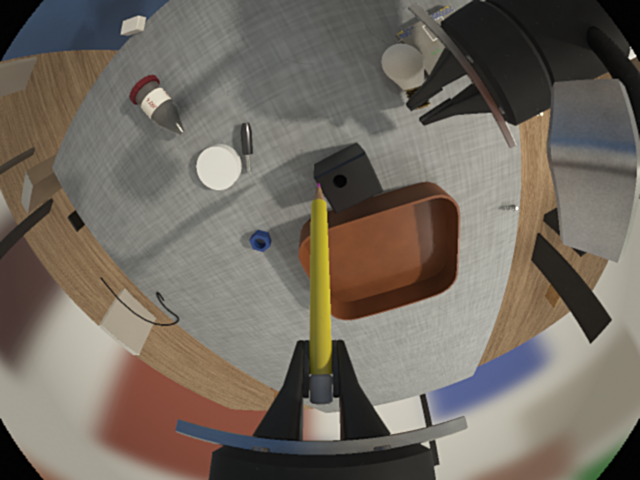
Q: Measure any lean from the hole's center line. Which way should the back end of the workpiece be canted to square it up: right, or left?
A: It should be canted right.
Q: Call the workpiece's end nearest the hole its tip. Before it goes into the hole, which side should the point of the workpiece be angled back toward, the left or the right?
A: It should be angled back toward the left.
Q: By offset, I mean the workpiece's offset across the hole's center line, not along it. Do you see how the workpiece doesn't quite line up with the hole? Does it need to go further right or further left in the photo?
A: It needs to go further right.
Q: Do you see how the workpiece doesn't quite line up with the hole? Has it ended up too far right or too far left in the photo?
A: It's ended up too far left.
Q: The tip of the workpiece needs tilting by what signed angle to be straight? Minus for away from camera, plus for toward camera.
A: -20°
